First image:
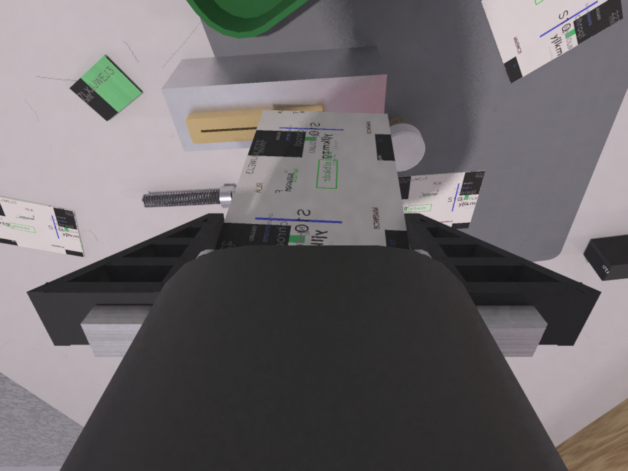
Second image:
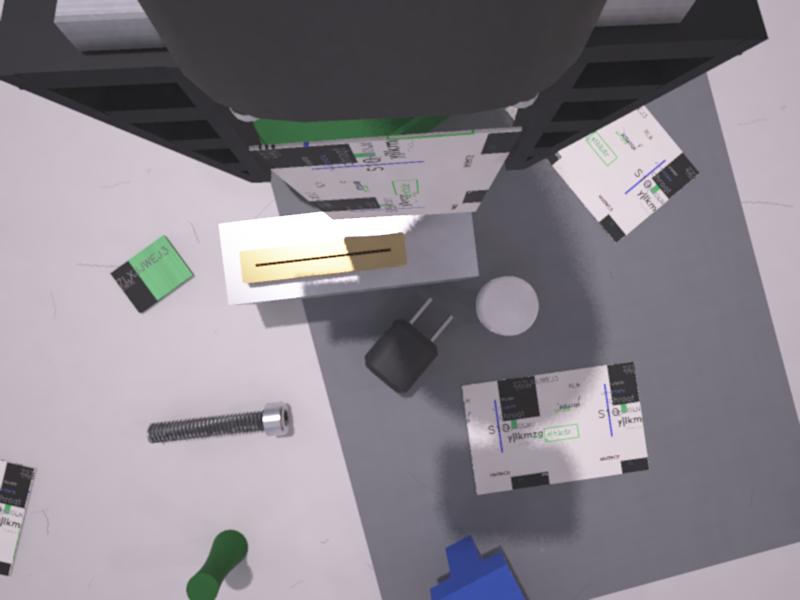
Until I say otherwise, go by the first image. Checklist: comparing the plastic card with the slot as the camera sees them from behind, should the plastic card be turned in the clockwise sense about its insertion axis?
No
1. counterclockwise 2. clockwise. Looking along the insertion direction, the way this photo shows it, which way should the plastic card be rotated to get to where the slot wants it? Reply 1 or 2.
1
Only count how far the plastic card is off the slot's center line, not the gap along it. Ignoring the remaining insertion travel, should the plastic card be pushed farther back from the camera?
Yes.
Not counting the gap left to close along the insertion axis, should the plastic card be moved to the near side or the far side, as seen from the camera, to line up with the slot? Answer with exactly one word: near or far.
far
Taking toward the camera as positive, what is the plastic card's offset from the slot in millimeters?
17.9 mm
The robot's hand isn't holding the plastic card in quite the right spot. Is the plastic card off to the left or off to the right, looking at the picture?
It's off to the right.
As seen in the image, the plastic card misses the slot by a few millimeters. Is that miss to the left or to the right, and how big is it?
To the right, 30.4 mm
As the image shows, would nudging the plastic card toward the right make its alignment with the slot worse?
Yes
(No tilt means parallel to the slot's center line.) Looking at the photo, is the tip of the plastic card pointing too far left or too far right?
It's pointing too far right.
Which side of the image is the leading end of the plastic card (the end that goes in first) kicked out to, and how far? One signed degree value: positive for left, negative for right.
-4°
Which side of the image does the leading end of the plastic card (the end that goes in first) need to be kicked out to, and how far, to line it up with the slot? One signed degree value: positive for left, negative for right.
4°
